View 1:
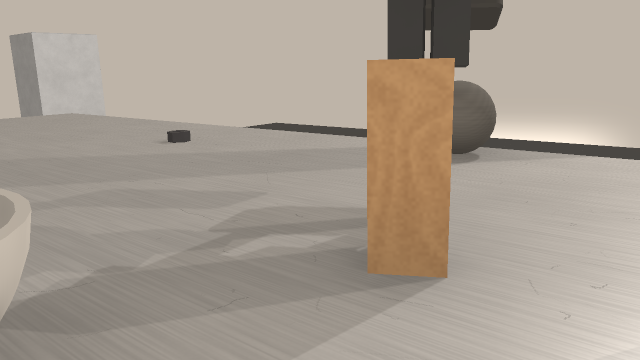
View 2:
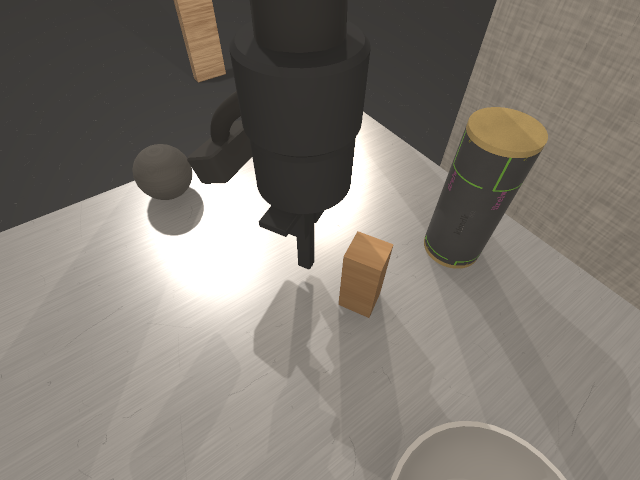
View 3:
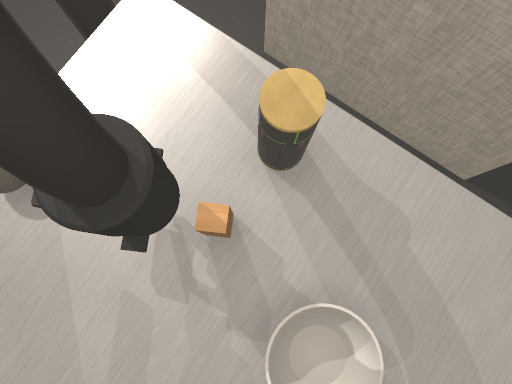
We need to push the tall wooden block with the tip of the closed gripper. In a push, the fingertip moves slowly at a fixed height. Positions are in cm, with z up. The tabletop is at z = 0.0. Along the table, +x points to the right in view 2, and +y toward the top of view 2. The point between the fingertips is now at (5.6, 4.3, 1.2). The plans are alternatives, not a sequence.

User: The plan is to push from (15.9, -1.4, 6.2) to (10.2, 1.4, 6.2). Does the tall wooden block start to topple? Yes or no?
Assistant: Yes

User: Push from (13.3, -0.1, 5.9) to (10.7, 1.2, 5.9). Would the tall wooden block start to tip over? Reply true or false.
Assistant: true

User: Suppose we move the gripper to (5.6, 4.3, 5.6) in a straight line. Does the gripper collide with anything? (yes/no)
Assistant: no

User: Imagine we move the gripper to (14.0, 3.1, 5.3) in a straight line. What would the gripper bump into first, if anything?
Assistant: The tall wooden block

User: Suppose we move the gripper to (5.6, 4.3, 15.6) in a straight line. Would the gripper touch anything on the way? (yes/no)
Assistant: no
